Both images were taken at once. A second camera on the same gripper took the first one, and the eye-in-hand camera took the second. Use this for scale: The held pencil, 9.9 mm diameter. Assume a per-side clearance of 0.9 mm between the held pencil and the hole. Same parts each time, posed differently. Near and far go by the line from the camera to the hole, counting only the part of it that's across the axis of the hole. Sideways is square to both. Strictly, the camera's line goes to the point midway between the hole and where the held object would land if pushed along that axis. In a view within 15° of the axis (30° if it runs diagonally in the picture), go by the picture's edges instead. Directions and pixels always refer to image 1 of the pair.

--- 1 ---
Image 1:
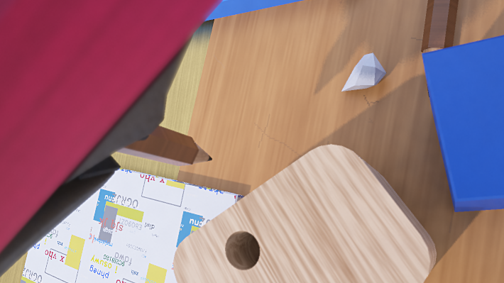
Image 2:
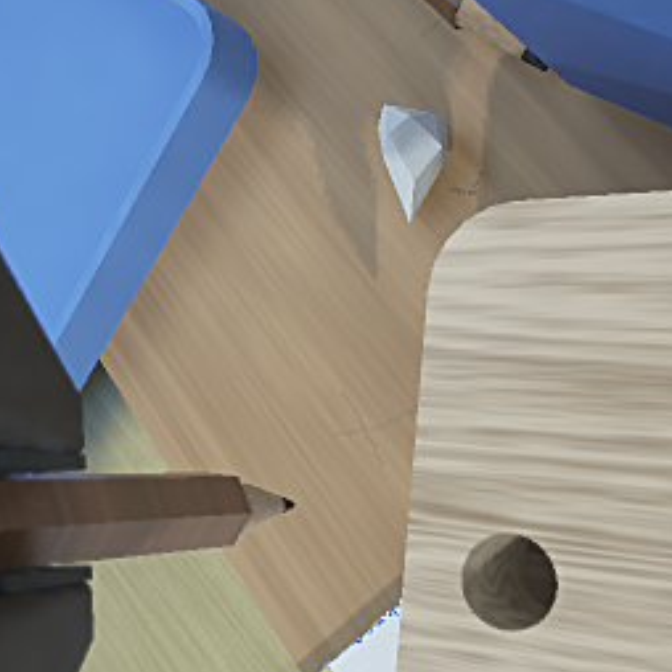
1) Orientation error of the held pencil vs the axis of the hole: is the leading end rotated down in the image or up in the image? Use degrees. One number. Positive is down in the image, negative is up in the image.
0

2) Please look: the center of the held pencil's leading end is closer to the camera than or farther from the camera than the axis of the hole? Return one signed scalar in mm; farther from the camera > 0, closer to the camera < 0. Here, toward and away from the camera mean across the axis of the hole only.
14.8

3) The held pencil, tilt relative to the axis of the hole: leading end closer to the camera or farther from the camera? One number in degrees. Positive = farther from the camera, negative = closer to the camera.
0
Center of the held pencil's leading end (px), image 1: x=211, y=159
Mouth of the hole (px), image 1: x=242, y=250
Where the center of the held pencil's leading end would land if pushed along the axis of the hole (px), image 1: x=211, y=159

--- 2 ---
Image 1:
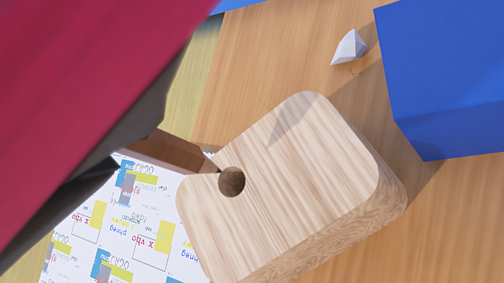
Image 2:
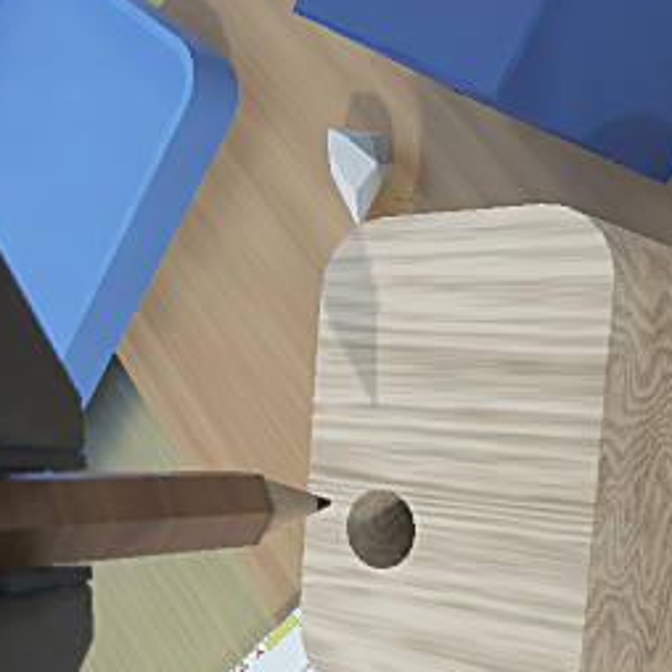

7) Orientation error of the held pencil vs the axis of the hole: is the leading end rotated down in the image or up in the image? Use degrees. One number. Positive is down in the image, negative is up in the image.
0

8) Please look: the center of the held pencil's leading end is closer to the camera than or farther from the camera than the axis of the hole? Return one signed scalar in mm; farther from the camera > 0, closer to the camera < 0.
-5.1

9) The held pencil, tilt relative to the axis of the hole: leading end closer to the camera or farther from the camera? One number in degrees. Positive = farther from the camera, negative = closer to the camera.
0
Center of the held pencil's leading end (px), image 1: x=220, y=171
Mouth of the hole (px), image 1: x=231, y=181
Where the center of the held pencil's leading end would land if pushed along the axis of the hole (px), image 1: x=244, y=180

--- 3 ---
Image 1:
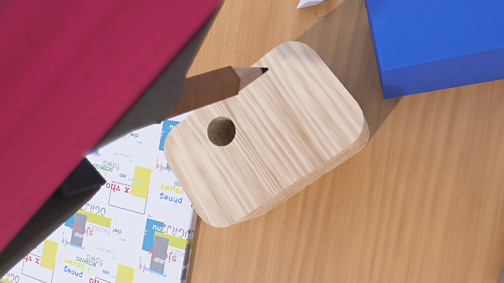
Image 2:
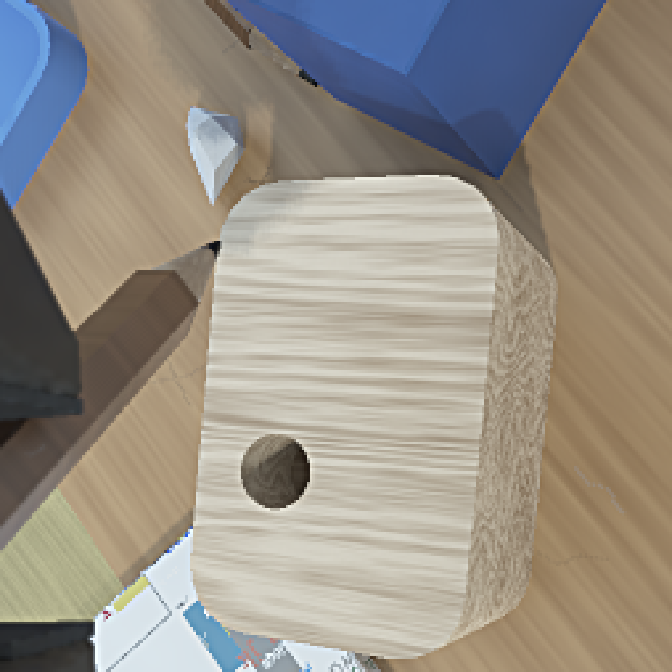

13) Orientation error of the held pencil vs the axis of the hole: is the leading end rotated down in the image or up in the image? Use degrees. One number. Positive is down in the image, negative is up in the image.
-31

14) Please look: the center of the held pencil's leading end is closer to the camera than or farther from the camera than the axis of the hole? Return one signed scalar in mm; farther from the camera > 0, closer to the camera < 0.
-14.8

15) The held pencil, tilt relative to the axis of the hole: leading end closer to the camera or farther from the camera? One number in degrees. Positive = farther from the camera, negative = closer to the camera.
-16
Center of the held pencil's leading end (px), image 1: x=267, y=69
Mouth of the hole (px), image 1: x=221, y=131
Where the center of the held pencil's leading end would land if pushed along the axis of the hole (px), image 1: x=286, y=85
